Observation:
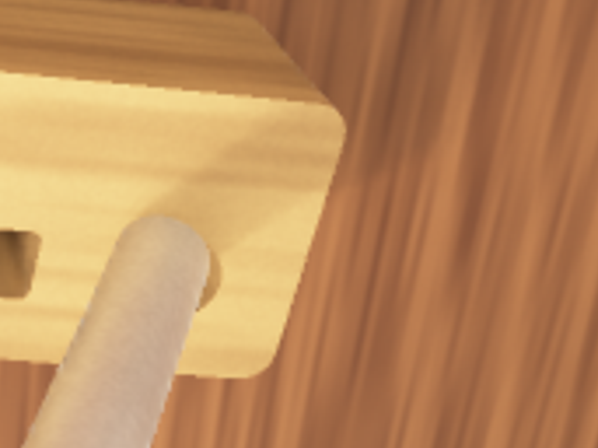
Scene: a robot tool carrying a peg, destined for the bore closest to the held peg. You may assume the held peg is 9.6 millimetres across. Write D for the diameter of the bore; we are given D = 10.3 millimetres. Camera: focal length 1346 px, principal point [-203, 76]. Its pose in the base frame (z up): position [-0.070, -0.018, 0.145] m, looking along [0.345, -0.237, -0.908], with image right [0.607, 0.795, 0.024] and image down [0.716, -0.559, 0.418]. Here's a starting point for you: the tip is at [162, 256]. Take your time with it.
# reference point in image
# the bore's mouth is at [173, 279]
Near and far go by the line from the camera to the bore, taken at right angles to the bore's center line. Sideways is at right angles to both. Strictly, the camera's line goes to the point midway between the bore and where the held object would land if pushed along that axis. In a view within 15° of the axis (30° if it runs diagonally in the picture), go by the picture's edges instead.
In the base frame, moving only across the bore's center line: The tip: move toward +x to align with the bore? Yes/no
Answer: yes
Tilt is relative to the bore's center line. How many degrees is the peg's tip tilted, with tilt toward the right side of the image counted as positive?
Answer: 24°
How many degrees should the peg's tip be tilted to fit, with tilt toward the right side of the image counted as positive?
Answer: -24°
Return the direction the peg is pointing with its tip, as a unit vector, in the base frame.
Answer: [0.25, 0.37, -0.90]
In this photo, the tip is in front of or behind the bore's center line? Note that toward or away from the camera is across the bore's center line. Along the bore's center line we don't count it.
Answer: in front
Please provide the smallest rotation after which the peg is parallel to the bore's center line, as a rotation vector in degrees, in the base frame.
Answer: [-22, 15, 0]
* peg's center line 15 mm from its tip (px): [130, 337]
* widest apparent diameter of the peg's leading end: 96 px
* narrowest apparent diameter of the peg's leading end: 77 px
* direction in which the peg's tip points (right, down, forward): [0.42, -0.40, 0.81]
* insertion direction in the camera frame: [-0.02, -0.42, 0.91]
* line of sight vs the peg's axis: 33°
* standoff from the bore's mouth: 2 mm
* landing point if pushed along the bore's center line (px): [156, 244]
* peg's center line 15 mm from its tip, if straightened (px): [205, 342]
